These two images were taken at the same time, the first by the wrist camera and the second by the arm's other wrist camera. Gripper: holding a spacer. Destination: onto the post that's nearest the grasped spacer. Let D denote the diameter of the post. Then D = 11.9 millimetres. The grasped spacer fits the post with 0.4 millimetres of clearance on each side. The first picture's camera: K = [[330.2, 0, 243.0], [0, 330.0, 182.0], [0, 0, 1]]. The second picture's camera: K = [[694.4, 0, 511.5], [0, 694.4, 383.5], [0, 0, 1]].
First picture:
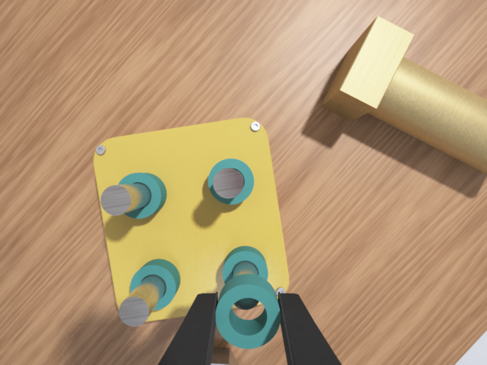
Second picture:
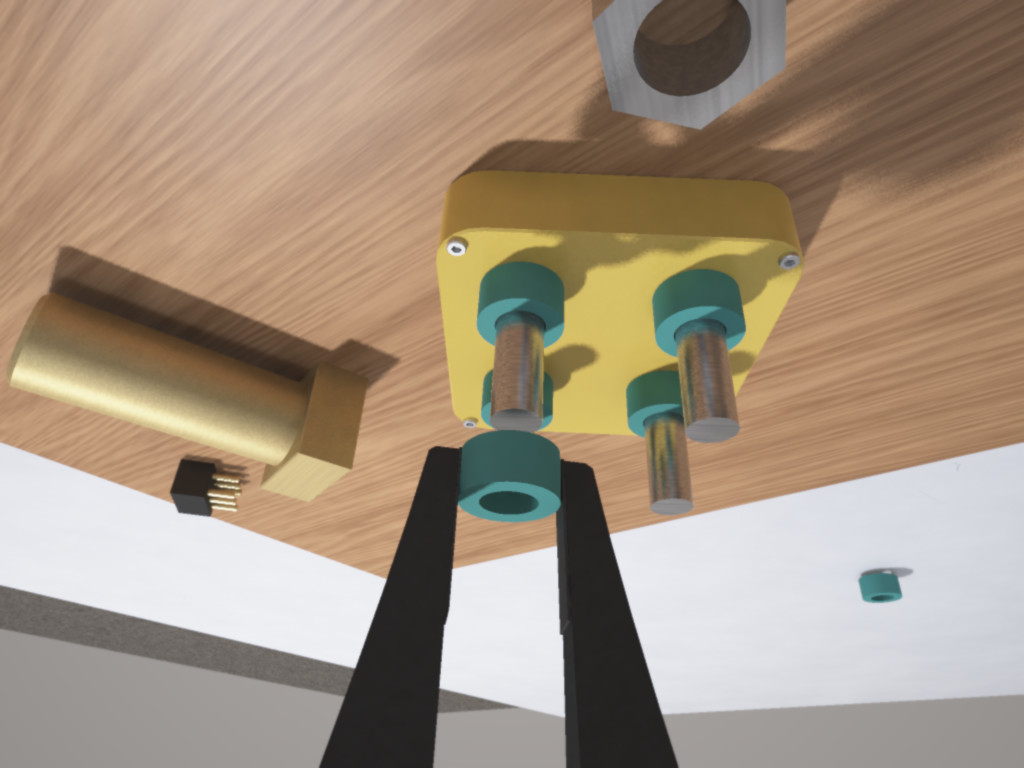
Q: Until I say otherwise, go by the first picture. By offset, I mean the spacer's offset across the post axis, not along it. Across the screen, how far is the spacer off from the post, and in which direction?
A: 1 mm to the right
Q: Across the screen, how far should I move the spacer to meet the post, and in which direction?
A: 1 mm to the left
